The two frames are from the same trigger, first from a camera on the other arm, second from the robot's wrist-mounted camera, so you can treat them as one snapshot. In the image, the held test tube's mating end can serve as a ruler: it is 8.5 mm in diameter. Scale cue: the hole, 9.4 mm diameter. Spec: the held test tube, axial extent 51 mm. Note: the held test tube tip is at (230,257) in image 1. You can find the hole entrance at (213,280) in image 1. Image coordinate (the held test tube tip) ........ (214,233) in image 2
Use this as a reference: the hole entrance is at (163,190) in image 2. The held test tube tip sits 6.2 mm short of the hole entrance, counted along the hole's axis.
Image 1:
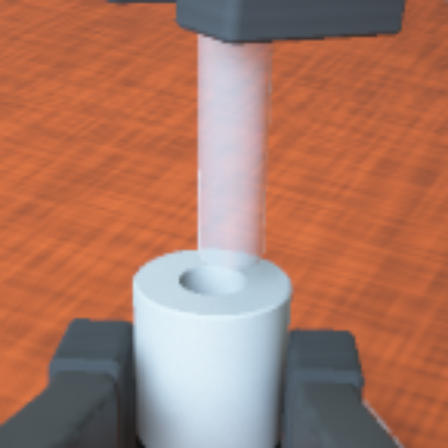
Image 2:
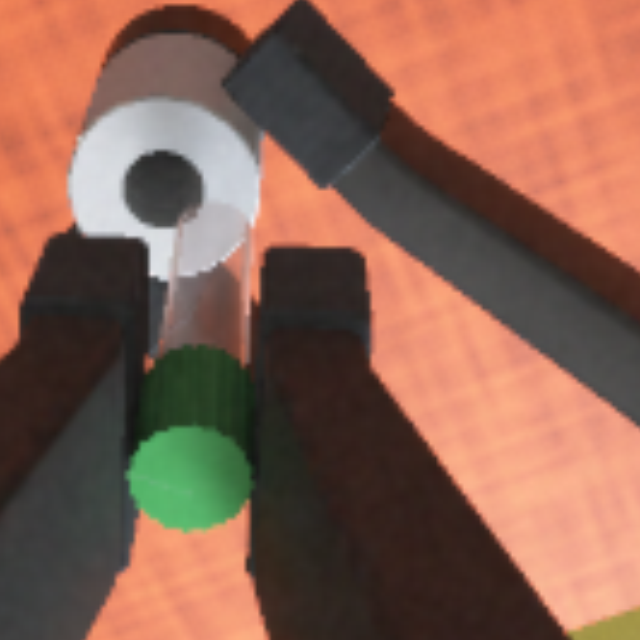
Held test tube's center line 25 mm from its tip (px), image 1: (236,59)
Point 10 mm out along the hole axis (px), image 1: (214,211)
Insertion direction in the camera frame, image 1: [-0.05, 0.83, 0.56]
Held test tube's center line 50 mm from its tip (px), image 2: (191,472)
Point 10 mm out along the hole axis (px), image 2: (156,225)
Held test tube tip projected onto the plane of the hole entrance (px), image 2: (216,211)
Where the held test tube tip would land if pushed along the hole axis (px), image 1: (229,300)
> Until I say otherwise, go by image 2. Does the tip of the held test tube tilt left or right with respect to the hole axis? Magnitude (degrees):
Left, 0.5°
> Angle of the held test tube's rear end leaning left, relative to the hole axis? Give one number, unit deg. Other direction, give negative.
-0.5
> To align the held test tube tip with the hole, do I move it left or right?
Left
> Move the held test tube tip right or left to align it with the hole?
Left
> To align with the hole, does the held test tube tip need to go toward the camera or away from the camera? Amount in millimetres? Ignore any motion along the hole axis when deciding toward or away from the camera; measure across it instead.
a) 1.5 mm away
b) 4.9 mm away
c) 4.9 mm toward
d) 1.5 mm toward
d
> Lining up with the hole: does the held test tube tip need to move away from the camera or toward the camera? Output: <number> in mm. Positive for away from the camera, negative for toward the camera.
-1.5
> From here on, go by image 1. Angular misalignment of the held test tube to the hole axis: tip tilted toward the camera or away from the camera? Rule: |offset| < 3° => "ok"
ok
